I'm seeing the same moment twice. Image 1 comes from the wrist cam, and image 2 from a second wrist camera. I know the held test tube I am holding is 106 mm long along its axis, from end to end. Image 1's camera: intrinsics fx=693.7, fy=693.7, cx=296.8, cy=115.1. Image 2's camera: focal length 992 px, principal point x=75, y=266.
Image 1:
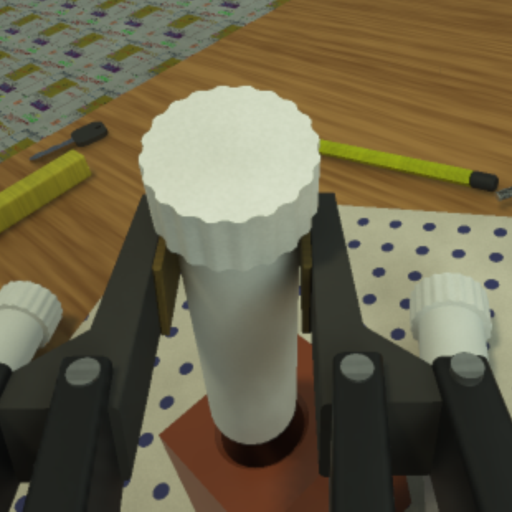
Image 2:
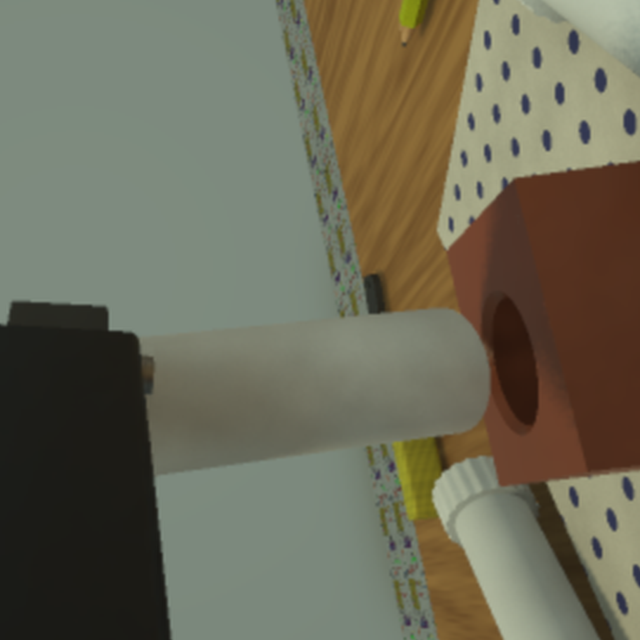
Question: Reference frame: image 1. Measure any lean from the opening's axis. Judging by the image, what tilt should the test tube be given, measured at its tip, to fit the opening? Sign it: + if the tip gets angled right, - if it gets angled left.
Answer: 5°

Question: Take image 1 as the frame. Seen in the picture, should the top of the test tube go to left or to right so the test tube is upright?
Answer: left

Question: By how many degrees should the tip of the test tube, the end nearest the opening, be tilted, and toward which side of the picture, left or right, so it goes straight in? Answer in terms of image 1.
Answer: 5° to the right

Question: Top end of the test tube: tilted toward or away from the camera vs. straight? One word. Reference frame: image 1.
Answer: toward
